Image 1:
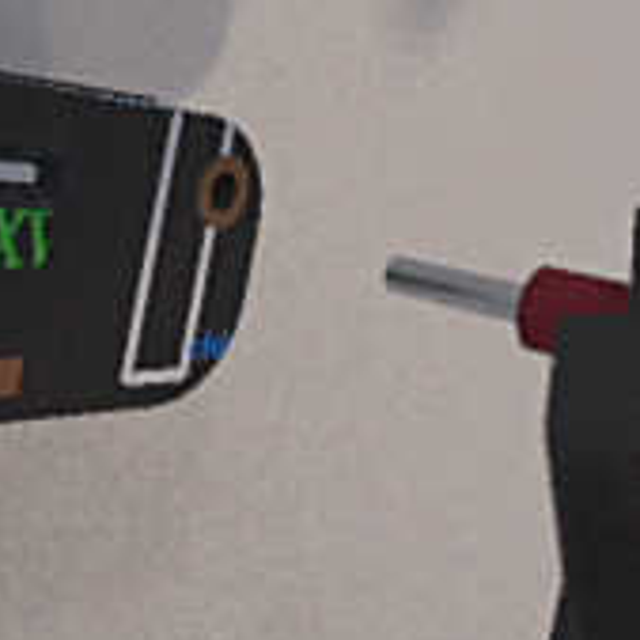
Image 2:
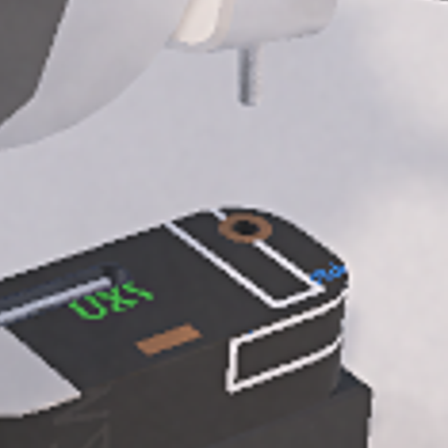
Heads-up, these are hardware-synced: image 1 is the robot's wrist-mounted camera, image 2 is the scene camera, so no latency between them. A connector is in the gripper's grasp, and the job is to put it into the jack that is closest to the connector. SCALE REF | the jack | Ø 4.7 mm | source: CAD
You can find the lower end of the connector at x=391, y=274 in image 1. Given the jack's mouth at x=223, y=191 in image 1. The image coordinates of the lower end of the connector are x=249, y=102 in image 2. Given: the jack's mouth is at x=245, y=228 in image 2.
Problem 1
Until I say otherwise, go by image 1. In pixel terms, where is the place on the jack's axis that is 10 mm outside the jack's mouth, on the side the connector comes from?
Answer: x=292, y=206

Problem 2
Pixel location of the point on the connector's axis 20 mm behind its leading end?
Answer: x=556, y=312

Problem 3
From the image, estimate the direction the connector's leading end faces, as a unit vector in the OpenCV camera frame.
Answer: [-0.86, -0.10, 0.50]

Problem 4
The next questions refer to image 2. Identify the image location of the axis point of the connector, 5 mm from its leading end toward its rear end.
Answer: x=250, y=75

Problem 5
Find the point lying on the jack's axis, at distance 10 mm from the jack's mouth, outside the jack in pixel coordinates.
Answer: x=249, y=176

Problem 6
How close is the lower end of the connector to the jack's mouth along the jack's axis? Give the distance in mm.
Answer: 27.4 mm

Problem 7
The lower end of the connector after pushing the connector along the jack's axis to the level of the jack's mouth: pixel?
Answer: x=239, y=247

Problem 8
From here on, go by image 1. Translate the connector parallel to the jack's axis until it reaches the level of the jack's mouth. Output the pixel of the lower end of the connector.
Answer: x=189, y=227

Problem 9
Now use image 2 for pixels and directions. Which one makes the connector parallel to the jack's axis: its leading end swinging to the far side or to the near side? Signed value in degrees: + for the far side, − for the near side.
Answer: -2

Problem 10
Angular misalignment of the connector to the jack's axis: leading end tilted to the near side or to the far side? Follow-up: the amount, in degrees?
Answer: far side, 2°

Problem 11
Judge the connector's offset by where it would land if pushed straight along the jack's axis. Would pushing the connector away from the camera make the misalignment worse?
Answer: No

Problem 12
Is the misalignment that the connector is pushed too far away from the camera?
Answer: No
